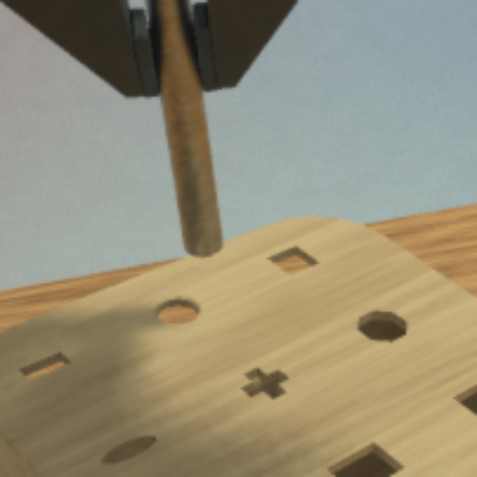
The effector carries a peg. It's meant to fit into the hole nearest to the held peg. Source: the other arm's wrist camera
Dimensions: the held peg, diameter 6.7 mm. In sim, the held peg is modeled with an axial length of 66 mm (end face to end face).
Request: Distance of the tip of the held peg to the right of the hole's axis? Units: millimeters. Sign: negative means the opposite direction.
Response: +4.8
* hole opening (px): (177, 309)
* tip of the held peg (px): (204, 250)
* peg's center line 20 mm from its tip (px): (189, 145)
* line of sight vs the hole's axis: 53°
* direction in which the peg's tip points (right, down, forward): [0.03, 0.74, 0.67]
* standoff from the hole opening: 12.3 mm
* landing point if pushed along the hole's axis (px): (205, 308)
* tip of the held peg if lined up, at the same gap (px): (175, 251)
